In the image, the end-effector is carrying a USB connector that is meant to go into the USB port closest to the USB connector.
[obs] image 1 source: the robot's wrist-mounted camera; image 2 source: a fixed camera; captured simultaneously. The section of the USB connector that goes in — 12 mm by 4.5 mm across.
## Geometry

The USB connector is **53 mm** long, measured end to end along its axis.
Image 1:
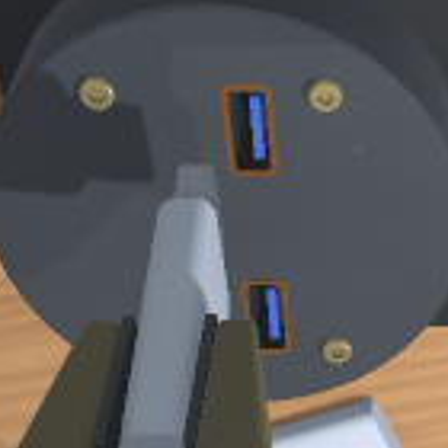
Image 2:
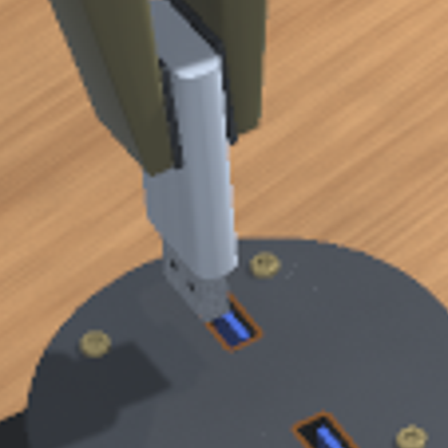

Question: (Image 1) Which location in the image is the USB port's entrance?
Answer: (249, 131)
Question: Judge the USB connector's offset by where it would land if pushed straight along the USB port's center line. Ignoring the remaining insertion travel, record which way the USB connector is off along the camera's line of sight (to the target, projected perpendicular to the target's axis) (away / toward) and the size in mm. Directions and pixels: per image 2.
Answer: Toward, 5.7 mm
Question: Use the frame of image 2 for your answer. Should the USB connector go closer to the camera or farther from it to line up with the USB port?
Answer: Farther
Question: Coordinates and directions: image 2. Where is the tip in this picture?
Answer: (197, 295)
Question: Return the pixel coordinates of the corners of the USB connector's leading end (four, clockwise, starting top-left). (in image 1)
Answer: (178, 164), (213, 163), (224, 238), (191, 239)
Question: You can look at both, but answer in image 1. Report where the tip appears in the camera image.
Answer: (202, 202)
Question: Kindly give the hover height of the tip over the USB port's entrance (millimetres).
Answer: 11.7 mm
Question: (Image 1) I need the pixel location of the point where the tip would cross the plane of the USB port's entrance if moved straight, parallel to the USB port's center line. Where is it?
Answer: (211, 154)
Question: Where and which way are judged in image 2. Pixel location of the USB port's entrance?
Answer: (225, 317)
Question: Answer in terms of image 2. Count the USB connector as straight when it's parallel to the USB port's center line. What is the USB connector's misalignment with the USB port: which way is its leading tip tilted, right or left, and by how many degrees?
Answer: Left, 2 degrees
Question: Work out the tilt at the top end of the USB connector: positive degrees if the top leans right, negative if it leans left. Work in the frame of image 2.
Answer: +2°
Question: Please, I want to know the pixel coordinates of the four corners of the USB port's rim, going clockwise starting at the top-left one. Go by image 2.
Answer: (191, 300), (219, 287), (259, 335), (230, 348)
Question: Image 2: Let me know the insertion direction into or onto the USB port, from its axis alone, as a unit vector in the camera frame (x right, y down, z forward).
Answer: [0.01, 0.64, 0.77]
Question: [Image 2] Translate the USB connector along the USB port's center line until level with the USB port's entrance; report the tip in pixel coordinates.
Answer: (205, 346)
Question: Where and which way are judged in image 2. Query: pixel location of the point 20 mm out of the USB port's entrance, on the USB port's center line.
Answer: (211, 228)
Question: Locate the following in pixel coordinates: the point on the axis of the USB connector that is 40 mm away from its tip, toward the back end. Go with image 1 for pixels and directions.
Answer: (175, 410)
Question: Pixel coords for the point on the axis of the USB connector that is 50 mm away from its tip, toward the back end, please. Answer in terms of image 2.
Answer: (173, 53)
